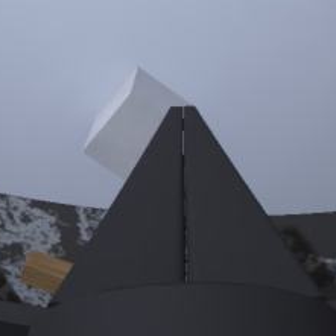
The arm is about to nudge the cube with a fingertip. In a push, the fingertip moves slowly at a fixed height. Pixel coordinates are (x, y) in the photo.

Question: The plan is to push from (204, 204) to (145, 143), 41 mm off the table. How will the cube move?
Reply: It slides along with almost no turn.
